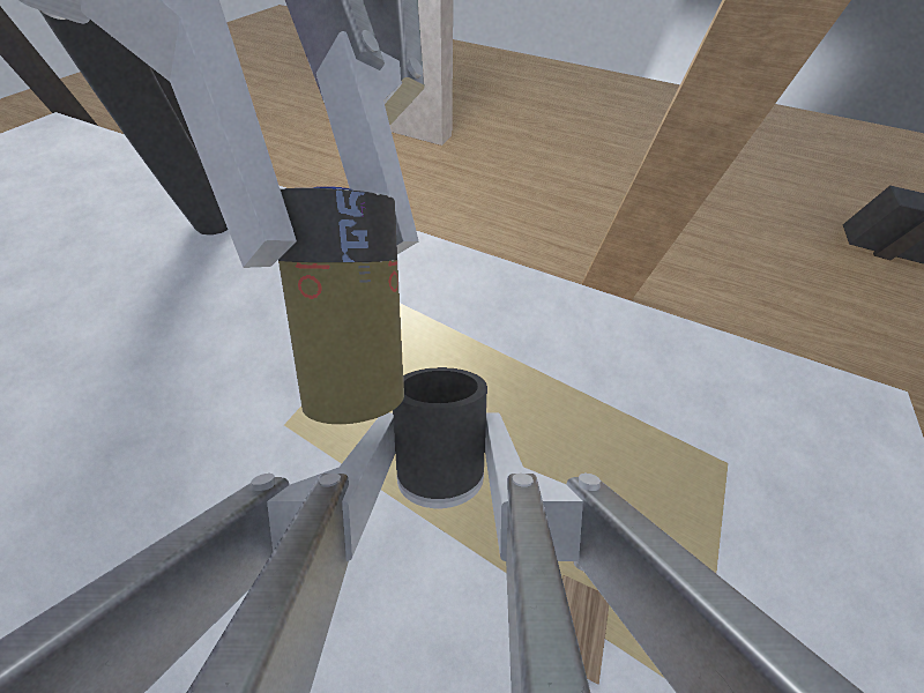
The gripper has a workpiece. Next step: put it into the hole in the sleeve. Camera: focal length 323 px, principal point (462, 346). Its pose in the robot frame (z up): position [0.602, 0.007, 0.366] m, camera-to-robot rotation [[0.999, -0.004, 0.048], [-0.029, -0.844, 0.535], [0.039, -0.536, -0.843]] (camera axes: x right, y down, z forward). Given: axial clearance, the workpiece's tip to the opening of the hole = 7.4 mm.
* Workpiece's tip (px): (355, 399)
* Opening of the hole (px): (439, 385)
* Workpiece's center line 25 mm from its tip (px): (346, 307)
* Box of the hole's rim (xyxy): [401, 370, 477, 403]
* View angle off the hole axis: 65 degrees
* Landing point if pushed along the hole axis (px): (357, 423)
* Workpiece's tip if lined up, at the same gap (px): (439, 365)
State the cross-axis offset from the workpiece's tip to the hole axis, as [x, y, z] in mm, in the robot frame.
[22.2, 18.9, -15.6]
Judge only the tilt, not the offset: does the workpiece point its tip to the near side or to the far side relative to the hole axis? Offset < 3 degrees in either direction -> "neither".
neither
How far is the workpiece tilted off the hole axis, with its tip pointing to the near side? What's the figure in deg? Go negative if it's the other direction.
0
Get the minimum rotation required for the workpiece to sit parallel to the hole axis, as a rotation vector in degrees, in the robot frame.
[0, 0, 0]
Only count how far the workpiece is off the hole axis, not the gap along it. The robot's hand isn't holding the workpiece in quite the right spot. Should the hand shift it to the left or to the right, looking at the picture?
It should shift it to the right.
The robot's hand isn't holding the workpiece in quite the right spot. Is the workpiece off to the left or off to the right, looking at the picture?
It's off to the left.
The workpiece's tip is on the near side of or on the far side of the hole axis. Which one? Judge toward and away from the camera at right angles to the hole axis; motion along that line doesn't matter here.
Near side
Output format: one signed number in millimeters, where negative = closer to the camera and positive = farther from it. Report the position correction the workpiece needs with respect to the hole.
21.1
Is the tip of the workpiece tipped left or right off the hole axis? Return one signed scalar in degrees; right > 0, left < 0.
0
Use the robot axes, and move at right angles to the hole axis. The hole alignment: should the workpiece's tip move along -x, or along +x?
+x
